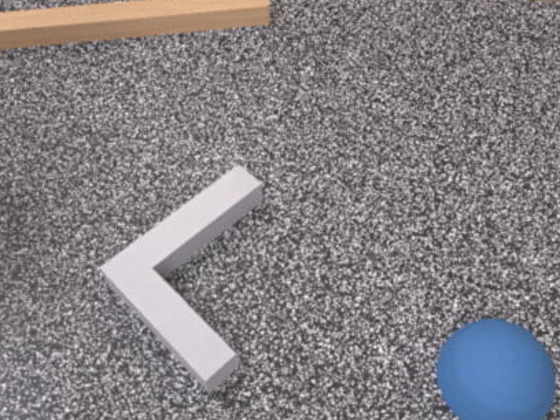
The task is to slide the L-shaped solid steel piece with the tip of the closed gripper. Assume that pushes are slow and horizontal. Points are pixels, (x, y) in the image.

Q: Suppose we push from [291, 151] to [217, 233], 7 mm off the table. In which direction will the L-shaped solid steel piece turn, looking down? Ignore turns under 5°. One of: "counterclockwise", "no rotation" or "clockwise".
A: no rotation
